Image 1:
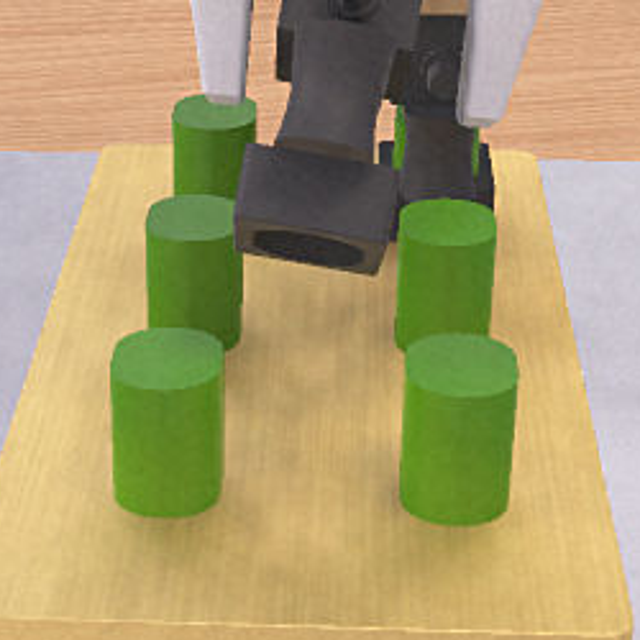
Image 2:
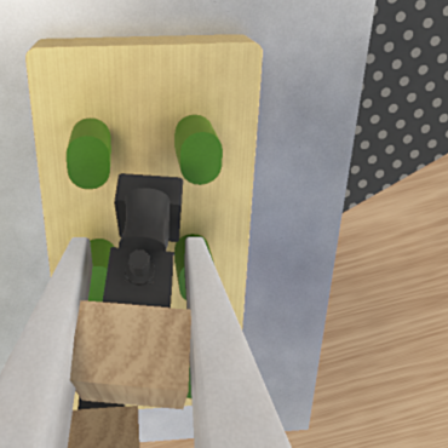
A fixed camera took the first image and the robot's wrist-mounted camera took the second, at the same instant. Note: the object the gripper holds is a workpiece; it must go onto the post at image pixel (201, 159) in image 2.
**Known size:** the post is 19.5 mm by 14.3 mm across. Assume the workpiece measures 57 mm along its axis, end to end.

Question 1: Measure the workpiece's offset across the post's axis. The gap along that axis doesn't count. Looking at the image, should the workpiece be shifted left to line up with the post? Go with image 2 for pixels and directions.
No
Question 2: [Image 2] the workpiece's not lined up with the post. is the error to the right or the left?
to the left
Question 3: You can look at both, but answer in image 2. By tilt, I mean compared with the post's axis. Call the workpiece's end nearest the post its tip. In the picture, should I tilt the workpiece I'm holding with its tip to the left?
Yes
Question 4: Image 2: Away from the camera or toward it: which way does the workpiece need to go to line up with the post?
toward
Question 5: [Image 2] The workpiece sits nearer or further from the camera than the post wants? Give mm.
Further, 2.1 mm.
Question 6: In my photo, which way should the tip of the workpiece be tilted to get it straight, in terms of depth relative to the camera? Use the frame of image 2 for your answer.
Away from the camera
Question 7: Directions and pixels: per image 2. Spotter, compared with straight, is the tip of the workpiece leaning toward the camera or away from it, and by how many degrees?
Toward the camera, 29°
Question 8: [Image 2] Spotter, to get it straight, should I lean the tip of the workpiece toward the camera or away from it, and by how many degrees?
Away from the camera, 29°
